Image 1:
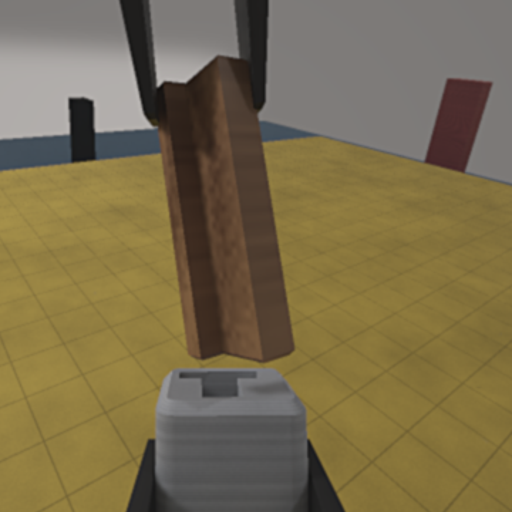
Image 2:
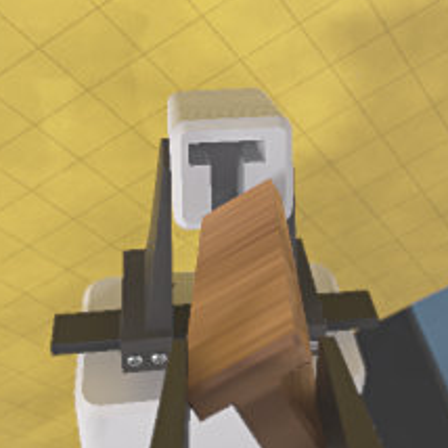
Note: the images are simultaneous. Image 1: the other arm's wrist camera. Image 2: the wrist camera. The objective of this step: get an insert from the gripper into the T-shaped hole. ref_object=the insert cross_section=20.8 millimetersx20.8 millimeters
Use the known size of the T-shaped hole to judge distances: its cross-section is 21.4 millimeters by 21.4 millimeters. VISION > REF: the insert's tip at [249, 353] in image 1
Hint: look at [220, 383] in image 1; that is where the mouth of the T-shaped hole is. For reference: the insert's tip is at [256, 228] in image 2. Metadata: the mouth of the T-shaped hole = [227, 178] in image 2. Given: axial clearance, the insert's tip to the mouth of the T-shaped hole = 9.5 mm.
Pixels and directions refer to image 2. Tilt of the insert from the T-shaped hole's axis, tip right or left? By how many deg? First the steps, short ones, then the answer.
Tip at [256, 228]
50 mm back along its center line: [266, 348]
If it were straight, that would be at [303, 347]
The difference has a component of 35.4 px left
At about 5.44 px/mm, that's 35.4 / 5.44 = 6.5 mm
Its rear end leans asin(6.5 / 50) = 7° that way, so its tip points right
Final answer: Right, 7 degrees
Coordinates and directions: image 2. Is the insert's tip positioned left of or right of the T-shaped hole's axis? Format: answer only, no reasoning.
Right
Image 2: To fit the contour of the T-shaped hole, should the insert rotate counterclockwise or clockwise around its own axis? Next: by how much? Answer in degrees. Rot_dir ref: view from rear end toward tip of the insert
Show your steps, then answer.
Across its tip, its midline runs from [226, 245] to [287, 210]
Matched to the T-shaped hole, that would run from [220, 228] to [292, 227]
So it's rolled about 31° counterclockwise
Final answer: Clockwise, 31 degrees
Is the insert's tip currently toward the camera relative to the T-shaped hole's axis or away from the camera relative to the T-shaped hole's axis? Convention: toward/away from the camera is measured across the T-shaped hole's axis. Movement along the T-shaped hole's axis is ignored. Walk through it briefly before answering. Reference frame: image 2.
Image 2: tip at [256, 228], T-shaped hole at [227, 178]
Image 1: tip at [249, 353], T-shaped hole at [220, 383]
Let g be the gap along the axis, d the offset away from image 2's camera, and s the offset to the right in image 2
s ≈ 2.6 mm
In image 2 it looks 14.5 mm out along the axis: 0.37 g + 0.93 d - 0.02 s = 14.5
In image 1 it looks 6.4 mm out along the axis: 0.96 g - 0.26 d + 0.1 s = 6.4
Solving: g = 9.6 mm, d = 11.8 mm
Final answer: Away
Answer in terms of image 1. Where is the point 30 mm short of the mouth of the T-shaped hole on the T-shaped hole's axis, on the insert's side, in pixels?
[219, 263]
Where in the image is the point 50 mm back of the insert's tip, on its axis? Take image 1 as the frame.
[218, 142]
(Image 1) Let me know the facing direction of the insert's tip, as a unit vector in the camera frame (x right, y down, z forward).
[0.14, 0.99, -0.10]
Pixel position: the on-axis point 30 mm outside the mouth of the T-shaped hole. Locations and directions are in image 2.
[244, 226]
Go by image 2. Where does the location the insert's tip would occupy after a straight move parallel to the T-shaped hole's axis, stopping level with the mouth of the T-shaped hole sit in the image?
[250, 213]
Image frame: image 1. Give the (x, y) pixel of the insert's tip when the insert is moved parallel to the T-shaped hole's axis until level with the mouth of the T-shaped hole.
[250, 396]
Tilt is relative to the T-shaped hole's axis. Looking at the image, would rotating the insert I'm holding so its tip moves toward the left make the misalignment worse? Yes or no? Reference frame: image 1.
No
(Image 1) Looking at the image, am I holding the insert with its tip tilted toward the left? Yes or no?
No
